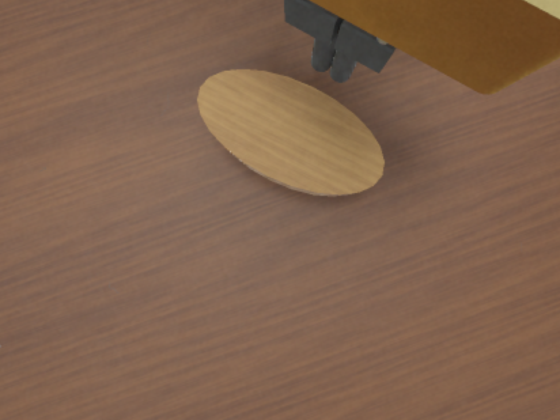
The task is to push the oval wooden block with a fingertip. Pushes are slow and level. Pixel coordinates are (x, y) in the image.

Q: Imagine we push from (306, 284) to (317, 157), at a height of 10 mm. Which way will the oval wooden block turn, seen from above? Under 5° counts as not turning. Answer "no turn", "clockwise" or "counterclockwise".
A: counterclockwise
